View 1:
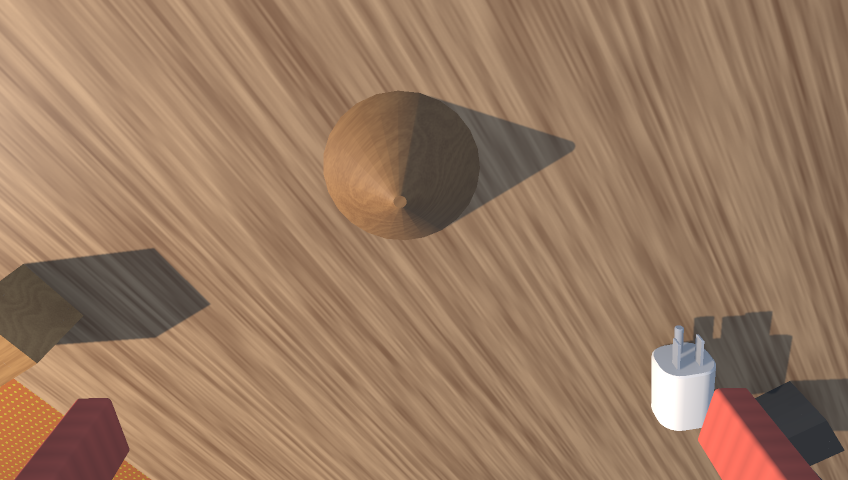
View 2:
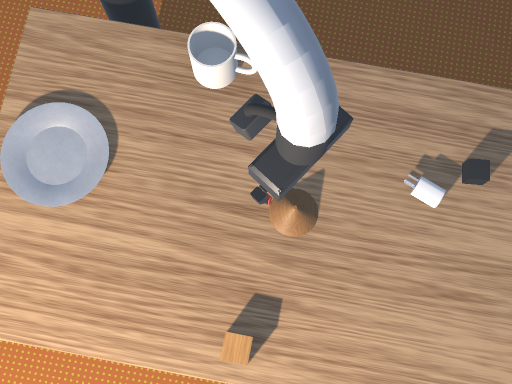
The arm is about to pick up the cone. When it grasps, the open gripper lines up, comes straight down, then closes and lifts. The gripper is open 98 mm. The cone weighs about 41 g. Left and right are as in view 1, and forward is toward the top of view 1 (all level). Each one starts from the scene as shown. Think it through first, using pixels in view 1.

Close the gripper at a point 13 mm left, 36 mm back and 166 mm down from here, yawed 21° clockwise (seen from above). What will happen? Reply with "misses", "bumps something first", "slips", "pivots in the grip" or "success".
Open fingertips: (288, 179) and (479, 242)
Their height above the table: 14 mm
Way in: clear.
The fingers overlap it by 14 mm from their tips.
They meet a corner or a slope.
That's too steep for friction to hold.
Answer: slips

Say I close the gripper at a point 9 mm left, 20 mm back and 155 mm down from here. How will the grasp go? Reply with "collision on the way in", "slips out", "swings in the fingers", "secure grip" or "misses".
Open fingertips: (285, 190) and (500, 188)
Their height above the table: 25 mm
Way in: clear.
The fingers overlap it by 15 mm from their tips.
They meet a corner or a slope.
That's too steep for friction to hold.
Answer: slips out

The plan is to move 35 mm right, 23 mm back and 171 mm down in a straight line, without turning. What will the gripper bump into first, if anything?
Path of the gripper's tip: (416, 418) to (485, 181)
Height above the table: 180 mm to 9 mm
After 156 mm, a finger hits the cone at (373, 193).
Answer: The cone
